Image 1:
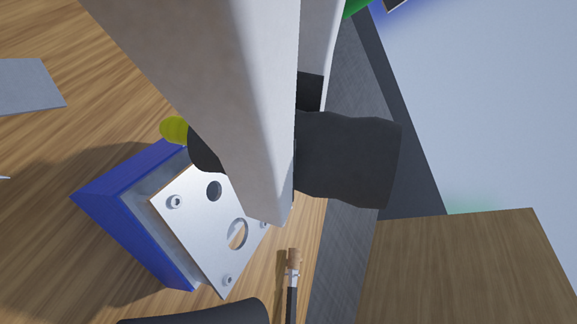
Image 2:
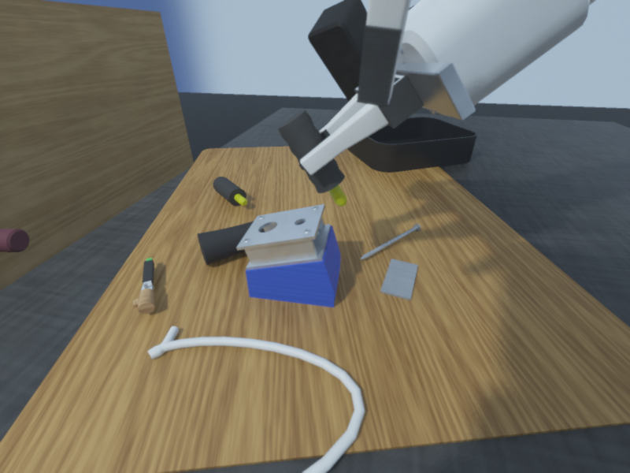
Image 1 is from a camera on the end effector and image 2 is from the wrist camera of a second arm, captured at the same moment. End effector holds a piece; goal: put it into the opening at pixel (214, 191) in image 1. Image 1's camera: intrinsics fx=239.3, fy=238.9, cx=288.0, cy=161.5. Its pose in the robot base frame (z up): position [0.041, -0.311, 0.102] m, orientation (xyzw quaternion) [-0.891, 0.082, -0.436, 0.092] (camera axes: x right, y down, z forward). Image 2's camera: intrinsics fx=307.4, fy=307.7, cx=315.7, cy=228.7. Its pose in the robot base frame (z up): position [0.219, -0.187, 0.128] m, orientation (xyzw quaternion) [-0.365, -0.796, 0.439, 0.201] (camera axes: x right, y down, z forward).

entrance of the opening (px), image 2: x=300, y=221
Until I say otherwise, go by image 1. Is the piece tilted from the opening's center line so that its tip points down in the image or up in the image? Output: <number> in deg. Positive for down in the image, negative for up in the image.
-11
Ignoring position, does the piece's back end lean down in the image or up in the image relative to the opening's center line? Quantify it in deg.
down, 11°
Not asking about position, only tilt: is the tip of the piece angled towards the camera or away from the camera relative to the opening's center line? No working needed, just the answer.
towards
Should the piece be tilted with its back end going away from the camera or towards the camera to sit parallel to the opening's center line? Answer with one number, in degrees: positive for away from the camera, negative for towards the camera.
-11
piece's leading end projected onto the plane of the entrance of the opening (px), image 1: x=157, y=129
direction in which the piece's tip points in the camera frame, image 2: [0.51, 0.74, 0.43]
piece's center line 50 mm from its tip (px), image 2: x=301, y=135
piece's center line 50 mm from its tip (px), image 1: x=341, y=158
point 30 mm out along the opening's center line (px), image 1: x=283, y=195
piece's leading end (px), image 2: x=343, y=204
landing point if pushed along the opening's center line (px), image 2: x=344, y=209
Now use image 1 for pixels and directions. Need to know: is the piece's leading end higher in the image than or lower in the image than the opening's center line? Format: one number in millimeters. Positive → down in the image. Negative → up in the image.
-21
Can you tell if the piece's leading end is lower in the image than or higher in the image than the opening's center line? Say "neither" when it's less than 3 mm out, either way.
higher
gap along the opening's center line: 4 mm
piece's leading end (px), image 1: x=166, y=127
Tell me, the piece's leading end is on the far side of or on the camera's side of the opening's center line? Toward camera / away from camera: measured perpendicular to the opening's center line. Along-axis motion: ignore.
camera's side
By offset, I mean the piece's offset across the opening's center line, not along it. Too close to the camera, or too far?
Too close.
